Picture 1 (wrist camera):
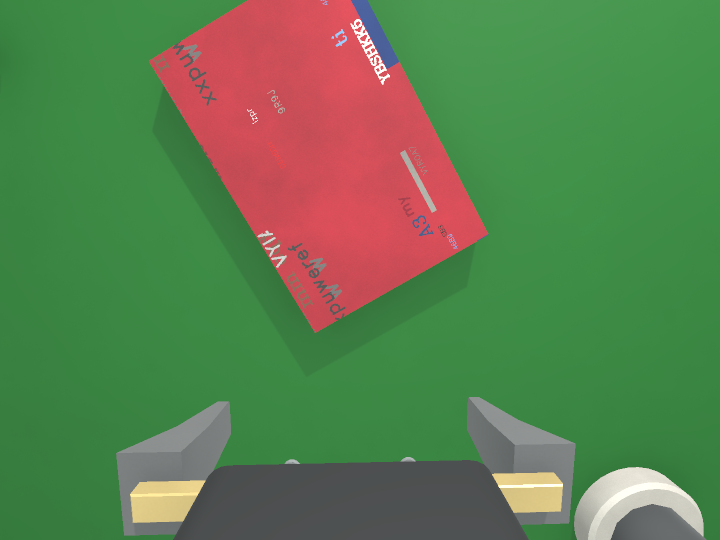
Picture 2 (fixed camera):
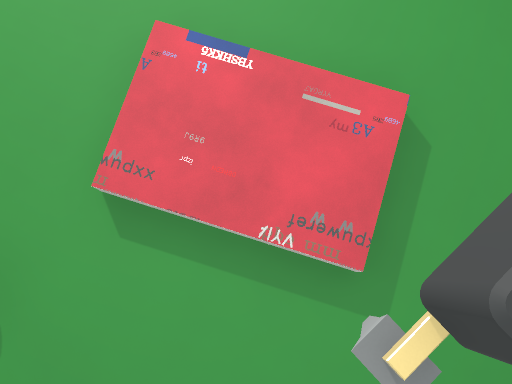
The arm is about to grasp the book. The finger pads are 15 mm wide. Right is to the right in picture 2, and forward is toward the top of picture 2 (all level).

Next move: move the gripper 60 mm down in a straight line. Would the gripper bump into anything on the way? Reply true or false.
false
